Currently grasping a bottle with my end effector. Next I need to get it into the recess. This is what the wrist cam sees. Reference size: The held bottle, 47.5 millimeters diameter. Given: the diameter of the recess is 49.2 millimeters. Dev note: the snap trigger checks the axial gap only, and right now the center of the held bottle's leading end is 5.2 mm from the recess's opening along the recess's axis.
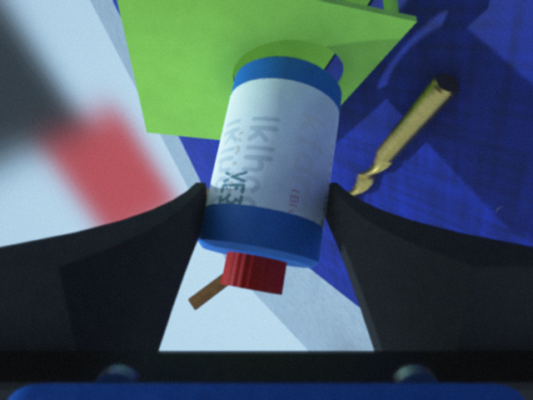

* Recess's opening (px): [287, 78]
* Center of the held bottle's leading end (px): [288, 89]
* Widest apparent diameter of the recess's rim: 111 px
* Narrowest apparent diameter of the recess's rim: 66 px
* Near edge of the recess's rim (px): [287, 40]
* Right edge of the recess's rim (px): [343, 76]
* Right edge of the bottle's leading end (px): [337, 94]
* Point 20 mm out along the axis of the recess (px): [288, 119]
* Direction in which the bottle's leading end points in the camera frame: [0.18, -0.96, 0.24]
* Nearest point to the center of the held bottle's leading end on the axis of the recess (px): [288, 88]
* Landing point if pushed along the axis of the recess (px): [287, 78]
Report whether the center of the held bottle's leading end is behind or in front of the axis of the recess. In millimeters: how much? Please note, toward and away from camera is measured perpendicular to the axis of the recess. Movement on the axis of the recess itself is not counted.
0.1 mm behind
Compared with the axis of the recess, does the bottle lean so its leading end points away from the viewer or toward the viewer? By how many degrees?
1° away
